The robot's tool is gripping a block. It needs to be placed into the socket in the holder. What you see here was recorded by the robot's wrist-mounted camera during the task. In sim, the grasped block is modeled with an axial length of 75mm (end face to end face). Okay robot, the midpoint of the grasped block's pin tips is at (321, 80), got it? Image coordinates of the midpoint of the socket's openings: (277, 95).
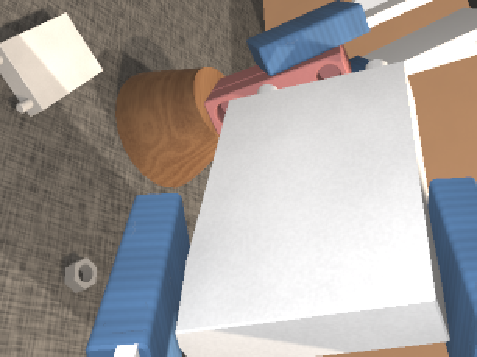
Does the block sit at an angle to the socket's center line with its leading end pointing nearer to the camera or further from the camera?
nearer

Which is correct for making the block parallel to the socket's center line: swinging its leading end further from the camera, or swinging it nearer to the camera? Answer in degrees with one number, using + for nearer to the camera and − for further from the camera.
-19

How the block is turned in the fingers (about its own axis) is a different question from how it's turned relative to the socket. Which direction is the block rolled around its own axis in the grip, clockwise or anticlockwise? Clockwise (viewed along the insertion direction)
anticlockwise

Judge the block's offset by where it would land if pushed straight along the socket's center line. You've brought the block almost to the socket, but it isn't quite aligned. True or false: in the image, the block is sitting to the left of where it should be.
False

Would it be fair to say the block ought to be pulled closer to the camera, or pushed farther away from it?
pushed

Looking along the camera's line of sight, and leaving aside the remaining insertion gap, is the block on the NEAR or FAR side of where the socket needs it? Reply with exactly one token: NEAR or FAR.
NEAR

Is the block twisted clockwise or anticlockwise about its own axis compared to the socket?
clockwise

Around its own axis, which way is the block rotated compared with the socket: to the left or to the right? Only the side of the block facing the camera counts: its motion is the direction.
right

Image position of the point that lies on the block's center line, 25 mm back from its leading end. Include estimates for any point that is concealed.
(318, 141)

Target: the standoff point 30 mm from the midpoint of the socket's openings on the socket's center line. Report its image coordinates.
(265, 136)

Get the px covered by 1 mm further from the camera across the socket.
3.3

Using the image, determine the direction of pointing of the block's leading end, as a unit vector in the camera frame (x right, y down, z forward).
[0.06, -0.56, 0.82]

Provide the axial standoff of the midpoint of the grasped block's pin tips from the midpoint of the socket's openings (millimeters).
3

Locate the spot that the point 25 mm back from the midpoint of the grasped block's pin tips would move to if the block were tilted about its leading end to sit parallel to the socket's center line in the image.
(319, 111)

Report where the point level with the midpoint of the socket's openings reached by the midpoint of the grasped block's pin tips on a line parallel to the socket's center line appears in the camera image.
(322, 77)

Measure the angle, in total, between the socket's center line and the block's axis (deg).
20
